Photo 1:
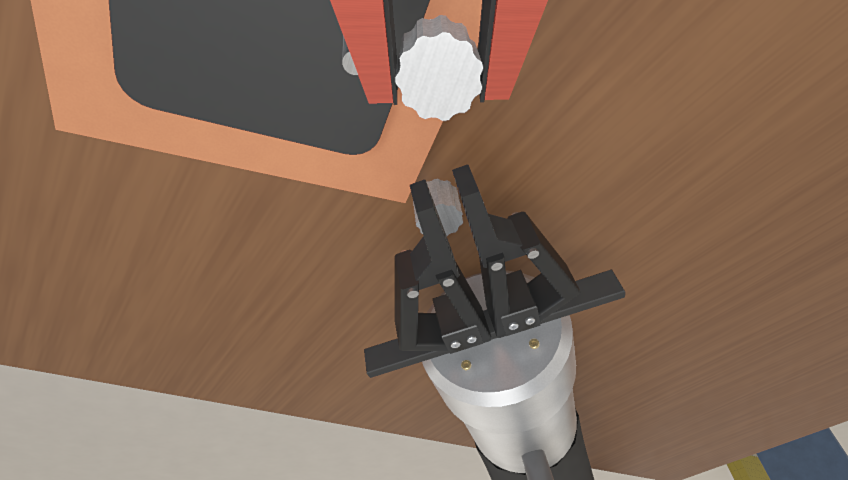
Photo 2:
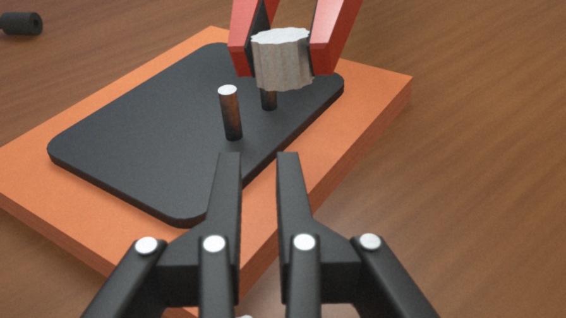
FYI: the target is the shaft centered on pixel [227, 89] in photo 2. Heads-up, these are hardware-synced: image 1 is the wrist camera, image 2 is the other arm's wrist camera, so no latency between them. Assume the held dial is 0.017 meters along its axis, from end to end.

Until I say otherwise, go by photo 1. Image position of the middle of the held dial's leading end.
[437, 57]
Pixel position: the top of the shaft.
[355, 63]
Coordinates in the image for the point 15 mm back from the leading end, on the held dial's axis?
[439, 76]
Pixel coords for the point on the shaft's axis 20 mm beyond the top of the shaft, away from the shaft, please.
[355, 101]
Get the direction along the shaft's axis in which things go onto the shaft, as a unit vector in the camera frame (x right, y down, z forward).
[-0.10, -0.74, 0.66]
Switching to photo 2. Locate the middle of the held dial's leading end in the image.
[285, 80]
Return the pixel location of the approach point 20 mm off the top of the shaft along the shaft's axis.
[219, 41]
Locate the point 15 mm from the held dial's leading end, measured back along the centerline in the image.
[281, 41]
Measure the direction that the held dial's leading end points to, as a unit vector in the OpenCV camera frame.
[0.10, 0.87, 0.47]
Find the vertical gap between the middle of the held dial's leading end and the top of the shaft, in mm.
4.2 mm
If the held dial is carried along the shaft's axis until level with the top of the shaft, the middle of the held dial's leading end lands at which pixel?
[285, 90]
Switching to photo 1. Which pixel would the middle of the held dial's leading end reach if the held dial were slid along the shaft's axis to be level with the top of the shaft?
[435, 50]
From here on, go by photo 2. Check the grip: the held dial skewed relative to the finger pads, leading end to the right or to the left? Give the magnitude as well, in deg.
0°
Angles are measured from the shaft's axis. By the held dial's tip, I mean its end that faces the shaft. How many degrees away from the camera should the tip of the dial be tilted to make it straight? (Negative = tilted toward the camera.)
11°
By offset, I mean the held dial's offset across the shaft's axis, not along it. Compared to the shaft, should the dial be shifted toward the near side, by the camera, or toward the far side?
Toward the far side, 5.1 mm.
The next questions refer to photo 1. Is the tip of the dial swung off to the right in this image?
Yes.
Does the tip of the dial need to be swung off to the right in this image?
No.
